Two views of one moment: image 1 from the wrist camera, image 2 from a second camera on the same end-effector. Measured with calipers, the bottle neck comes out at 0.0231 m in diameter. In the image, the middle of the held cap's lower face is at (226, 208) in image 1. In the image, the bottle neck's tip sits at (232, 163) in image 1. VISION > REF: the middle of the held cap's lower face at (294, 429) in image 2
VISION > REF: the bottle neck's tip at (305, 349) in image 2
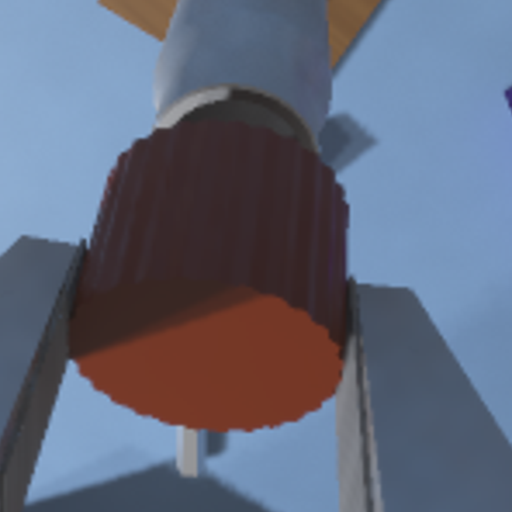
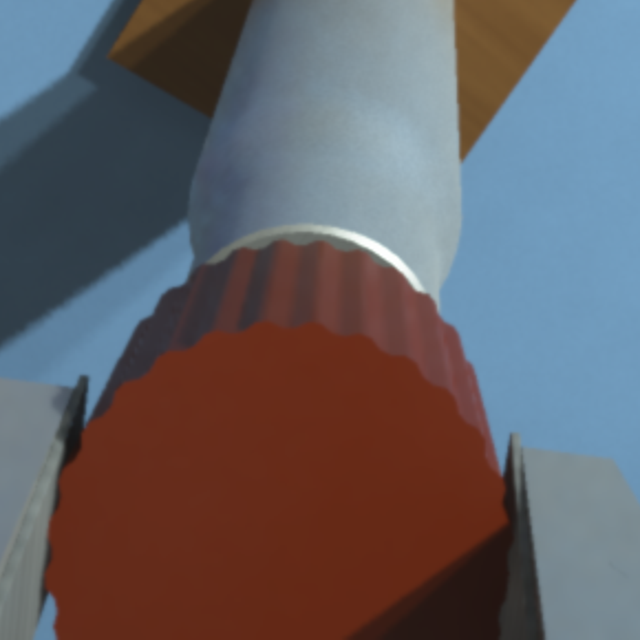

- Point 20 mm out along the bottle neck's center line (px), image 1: (221, 246)
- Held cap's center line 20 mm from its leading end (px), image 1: (206, 340)
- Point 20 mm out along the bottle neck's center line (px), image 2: (283, 502)
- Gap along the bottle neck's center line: 11.4 mm
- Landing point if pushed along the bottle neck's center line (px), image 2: (306, 348)
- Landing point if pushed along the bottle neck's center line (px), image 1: (232, 164)

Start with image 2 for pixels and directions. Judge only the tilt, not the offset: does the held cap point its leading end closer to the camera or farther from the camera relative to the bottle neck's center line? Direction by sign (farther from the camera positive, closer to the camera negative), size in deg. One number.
16.1

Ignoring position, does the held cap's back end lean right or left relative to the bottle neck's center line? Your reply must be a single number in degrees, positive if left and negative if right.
-0.7
